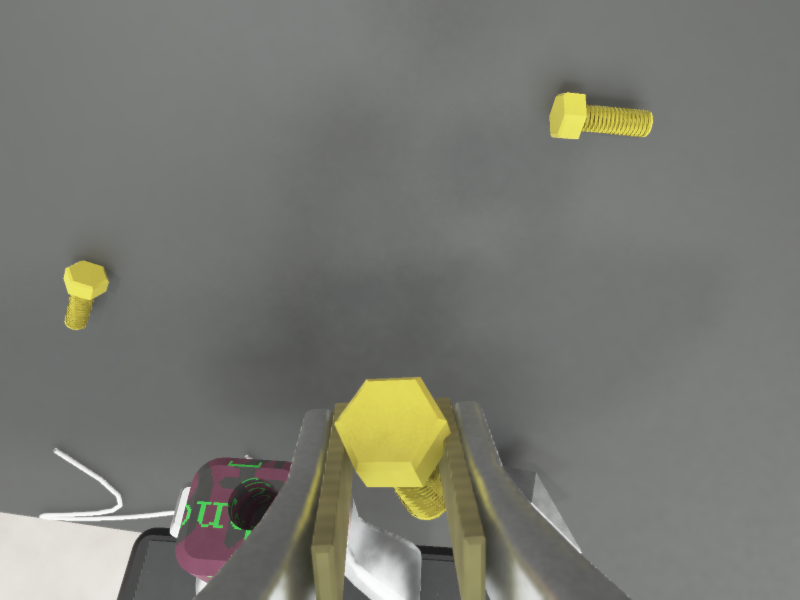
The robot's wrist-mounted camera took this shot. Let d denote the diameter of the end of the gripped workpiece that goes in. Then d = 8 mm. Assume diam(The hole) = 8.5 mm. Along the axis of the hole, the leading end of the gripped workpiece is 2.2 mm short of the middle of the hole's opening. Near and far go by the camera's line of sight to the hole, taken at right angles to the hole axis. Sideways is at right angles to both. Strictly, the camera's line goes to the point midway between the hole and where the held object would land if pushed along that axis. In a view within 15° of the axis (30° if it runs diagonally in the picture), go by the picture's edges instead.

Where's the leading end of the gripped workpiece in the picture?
(427, 495)
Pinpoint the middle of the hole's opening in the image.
(253, 503)
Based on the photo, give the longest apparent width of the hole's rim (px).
56
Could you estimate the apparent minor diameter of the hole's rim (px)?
48
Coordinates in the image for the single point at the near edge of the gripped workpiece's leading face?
(436, 517)
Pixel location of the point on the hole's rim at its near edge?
(260, 528)
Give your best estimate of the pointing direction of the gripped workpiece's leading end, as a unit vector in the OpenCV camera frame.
[0.21, 0.59, 0.78]
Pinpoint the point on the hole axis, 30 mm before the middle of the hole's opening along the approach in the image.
(199, 436)
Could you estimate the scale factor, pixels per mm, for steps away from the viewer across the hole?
6.0
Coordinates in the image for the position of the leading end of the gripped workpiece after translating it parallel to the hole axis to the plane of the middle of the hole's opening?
(427, 499)
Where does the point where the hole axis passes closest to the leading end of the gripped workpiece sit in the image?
(250, 499)
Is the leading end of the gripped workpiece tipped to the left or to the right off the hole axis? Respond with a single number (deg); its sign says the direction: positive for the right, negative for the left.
9
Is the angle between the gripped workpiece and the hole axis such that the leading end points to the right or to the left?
Right
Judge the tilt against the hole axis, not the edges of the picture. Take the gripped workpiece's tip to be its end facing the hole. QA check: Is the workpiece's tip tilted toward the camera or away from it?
The tip is tilted 7° toward the camera.
